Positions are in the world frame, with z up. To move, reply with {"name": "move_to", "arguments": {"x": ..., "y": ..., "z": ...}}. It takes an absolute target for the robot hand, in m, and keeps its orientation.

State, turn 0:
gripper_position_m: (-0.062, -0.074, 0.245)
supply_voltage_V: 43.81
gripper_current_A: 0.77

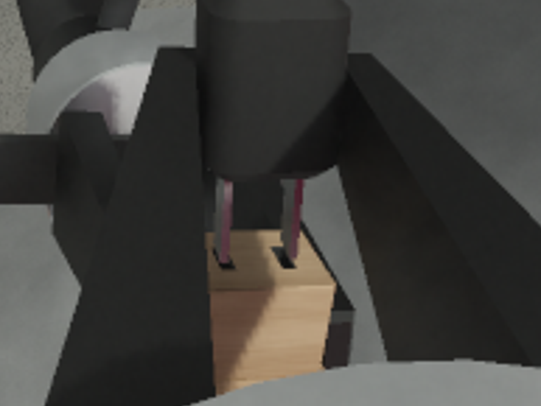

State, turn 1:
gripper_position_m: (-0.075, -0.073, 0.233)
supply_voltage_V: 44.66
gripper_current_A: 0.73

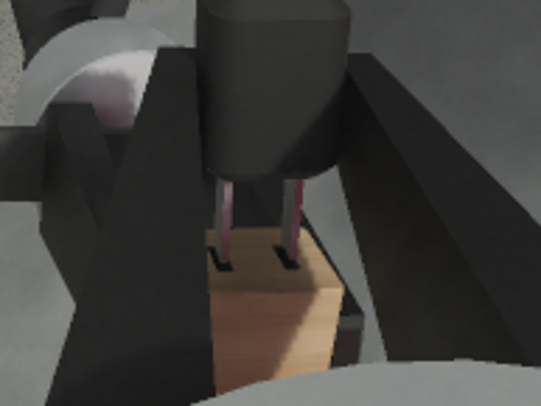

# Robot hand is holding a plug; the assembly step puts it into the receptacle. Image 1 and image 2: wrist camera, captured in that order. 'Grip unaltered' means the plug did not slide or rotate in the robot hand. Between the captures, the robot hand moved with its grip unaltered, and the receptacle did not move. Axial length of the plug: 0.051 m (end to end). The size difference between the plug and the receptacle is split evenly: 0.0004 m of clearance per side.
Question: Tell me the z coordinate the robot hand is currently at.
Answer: 0.233 m
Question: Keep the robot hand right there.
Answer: {"name": "move_to", "arguments": {"x": -0.075, "y": -0.073, "z": 0.233}}
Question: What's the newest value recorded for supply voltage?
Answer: 44.66 V
